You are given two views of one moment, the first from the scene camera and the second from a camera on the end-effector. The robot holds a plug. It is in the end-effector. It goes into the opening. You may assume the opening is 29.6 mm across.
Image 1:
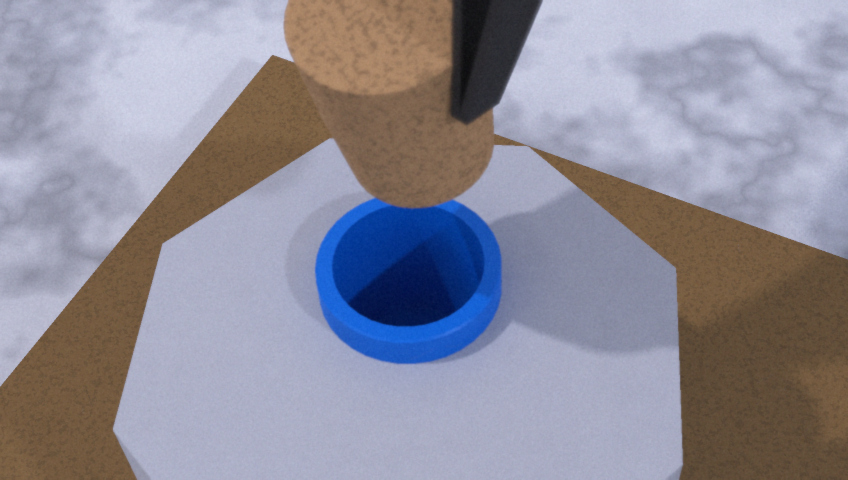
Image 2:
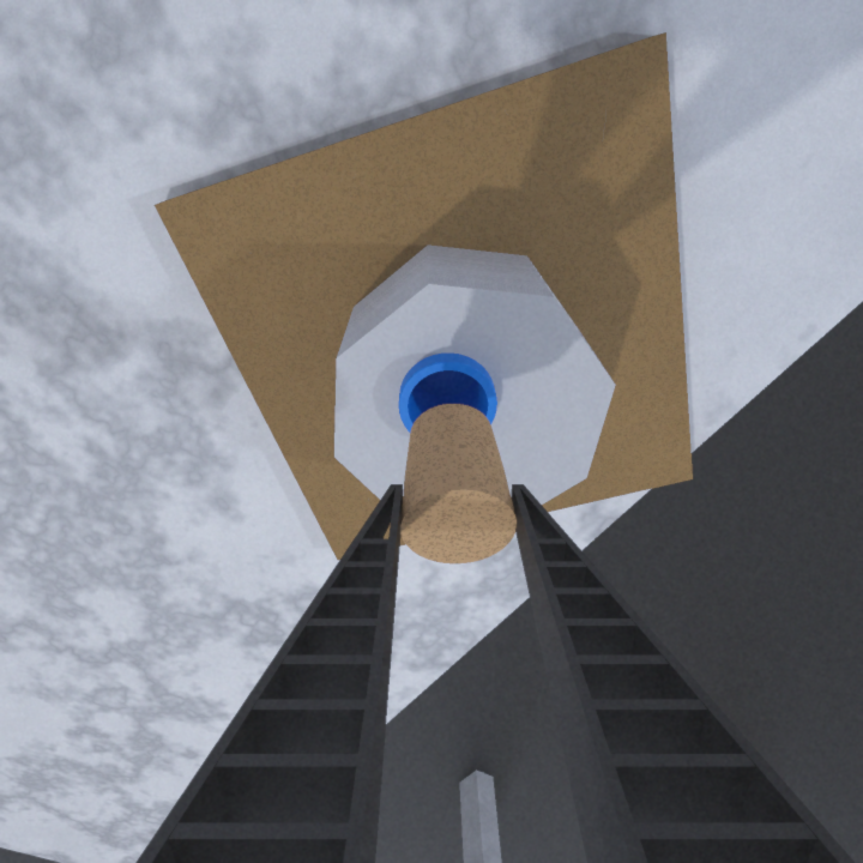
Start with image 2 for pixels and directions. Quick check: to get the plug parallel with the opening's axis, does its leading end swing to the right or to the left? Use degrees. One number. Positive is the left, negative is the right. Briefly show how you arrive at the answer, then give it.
Leading end at (451, 435)
30 mm back along its center line: (457, 508)
If it were straight, that would be at (455, 494)
The difference has a component of 0.0 px to the right
At about 3.67 px/mm, that's 0.0 / 3.67 = 0.0 mm
Its back end leans asin(0.0 / 30) = 0° that way
=> 0

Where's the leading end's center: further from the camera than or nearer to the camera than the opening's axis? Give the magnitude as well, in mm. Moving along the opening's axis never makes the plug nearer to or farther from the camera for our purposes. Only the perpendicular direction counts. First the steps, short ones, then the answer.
Image 2: leading end at (451, 435), opening at (447, 407)
Image 1: leading end at (421, 144), opening at (408, 262)
Let g be the gap along the axis, d the offset away from image 2's camera, and s the offset to the right in image 2
s ≈ 0.3 mm
In image 2 it looks 9.2 mm out along the axis: 0.48 g + 0.88 d = 9.2
In image 1 it looks 20.6 mm out along the axis: 0.59 g - 0.58 d - 0.56 s = 20.6
Solving: g = 29.6 mm, d = -5.7 mm
=> Nearer, 5.7 mm

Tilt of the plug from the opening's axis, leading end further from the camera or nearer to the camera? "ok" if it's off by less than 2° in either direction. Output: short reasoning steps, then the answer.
Leading end at (451, 435)
30 mm back along its center line: (457, 508)
If it were straight, that would be at (455, 494)
The difference has a component of 15.7 px further from the camera
At about 2.9 px/mm, that's 15.7 / 2.9 = 5.4 mm
Its back end leans asin(5.4 / 30) = 10° that way, so its leading end points nearer to the camera
=> Nearer
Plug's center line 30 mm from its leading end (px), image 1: (390, 40)
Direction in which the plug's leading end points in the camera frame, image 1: [0.16, 0.48, 0.86]
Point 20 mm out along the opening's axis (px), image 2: (450, 435)
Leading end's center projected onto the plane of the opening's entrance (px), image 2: (447, 393)
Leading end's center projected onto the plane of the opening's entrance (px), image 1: (428, 245)

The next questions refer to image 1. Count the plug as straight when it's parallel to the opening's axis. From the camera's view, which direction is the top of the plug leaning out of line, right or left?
Left

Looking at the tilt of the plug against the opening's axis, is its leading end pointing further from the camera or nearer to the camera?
Further
